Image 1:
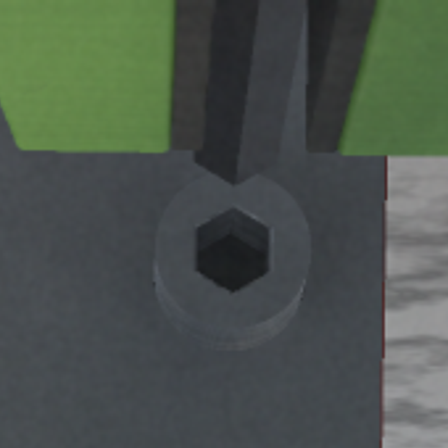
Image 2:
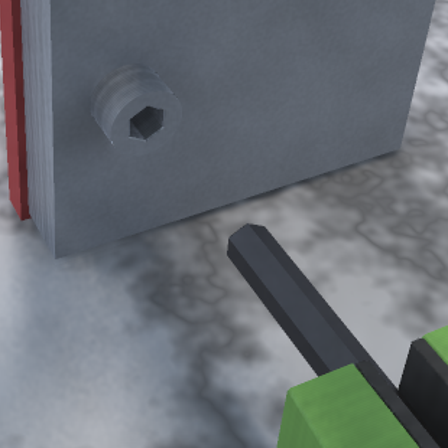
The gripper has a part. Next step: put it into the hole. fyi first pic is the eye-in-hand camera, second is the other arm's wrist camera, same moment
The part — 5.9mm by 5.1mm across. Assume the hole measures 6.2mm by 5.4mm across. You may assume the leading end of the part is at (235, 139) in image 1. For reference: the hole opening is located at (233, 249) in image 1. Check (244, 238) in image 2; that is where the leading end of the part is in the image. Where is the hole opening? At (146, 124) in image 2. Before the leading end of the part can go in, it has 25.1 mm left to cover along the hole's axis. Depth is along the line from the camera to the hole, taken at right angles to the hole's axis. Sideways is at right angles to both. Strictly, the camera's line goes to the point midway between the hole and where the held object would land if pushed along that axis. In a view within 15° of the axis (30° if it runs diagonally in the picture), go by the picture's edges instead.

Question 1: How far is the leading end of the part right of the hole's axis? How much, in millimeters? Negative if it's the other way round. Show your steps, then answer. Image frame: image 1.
Leading end at (235, 139), hole at (233, 249)
Gap along the axis ≈ 25.1 mm
Pushed straight in, it lands at (221, 251)
Its miss has a component of 11.8 px left
Scale that way ≈ 13.84 px/mm
Offset = 11.8 / 13.84 = 0.9 mm
Answer: -0.9
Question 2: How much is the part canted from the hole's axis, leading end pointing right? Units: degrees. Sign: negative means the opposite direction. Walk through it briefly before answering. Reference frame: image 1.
Leading end at (235, 139)
20 mm back along its center line: (250, 17)
If it were straight, that would be at (250, 17)
The difference has a component of 0.0 px left
At about 19.01 px/mm, that's 0.0 / 19.01 = 0.0 mm
Its back end leans asin(0.0 / 20) = 0° that way
Answer: 0
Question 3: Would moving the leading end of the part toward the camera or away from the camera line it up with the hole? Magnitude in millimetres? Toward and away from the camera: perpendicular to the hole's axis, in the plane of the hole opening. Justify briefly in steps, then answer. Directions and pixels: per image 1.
Image 1: leading end at (235, 139), hole at (233, 249)
Image 2: leading end at (244, 238), hole at (146, 124)
Let g be the gap along the axis, d the offset away from image 1's camera, and s the offset to the right in image 1
s ≈ -0.9 mm
In image 1 it looks 6.4 mm out along the axis: 0.26 g + 0.96 d + 0.01 s = 6.4
In image 2 it looks 18.6 mm out along the axis: 0.73 g + 0.54 d - 0.41 s = 18.6
Solving: g = 25.1 mm, d = -0.1 mm
Answer: Away, 0.1 mm
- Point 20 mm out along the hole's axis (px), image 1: (245, 163)
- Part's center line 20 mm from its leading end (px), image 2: (338, 359)
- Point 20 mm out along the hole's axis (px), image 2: (217, 215)
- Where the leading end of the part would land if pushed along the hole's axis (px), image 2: (152, 121)
